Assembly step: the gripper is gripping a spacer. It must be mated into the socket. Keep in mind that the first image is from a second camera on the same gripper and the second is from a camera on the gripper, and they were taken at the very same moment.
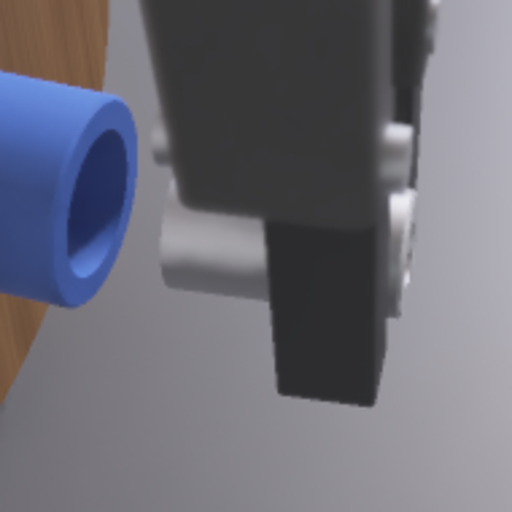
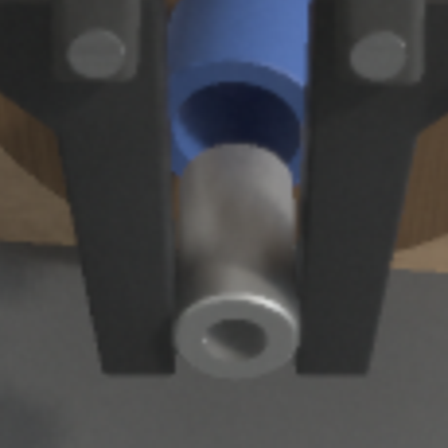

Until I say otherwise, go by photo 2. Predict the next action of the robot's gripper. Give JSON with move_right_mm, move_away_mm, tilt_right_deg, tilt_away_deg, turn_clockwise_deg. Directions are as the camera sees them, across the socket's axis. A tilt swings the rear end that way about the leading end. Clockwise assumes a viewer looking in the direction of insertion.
{"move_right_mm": -0.8, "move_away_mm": -1.2, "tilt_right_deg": -5, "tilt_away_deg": 2, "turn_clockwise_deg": 0}
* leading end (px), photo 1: (178, 225)
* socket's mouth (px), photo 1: (98, 203)
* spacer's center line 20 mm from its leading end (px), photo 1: (376, 250)
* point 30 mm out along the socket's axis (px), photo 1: (390, 268)
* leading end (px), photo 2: (236, 187)
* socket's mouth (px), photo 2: (237, 132)
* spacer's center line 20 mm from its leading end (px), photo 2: (235, 316)
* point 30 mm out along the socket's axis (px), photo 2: (208, 324)
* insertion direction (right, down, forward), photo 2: [0.09, -0.75, 0.66]
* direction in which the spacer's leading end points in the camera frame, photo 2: [-0.01, -0.73, 0.68]
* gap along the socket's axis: 8.0 mm
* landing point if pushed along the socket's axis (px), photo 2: (243, 140)
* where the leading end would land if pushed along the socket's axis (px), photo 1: (102, 208)
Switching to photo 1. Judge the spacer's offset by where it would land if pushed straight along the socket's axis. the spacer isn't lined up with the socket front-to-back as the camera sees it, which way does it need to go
forward, toward the camera
